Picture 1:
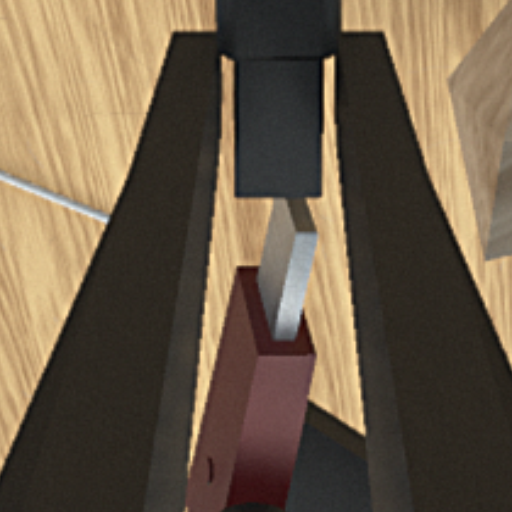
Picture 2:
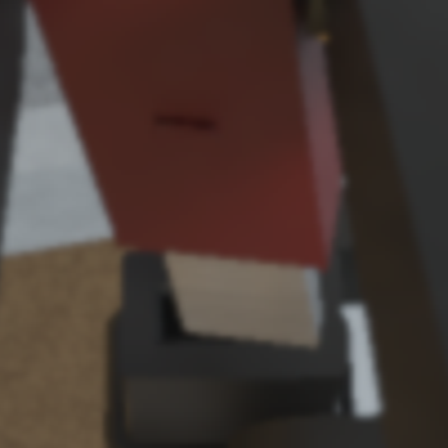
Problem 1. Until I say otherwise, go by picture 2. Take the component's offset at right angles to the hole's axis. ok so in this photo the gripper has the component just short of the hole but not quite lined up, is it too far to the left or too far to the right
too far to the right
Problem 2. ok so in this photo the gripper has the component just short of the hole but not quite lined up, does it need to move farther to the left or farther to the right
farther to the left
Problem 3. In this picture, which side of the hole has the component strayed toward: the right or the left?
It has strayed toward the right.
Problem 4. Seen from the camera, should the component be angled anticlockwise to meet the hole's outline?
Yes
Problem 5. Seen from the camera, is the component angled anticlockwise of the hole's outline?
No
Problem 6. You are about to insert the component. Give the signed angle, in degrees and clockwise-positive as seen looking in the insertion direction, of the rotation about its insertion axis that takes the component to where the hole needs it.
-11°
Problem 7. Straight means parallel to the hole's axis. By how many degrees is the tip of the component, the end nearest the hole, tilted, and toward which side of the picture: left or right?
8° to the right
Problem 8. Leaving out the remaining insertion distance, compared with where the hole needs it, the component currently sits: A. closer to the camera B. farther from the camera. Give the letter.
A
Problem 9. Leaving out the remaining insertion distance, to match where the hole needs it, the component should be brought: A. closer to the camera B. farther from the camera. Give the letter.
B
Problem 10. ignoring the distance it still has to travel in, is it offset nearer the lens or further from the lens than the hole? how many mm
nearer the lens, 1.8 mm
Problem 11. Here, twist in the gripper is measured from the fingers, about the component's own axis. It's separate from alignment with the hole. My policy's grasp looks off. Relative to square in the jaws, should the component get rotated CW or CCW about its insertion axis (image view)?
CCW
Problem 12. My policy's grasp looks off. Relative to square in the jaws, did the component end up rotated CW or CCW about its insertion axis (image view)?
CW
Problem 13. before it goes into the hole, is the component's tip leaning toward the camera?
yes
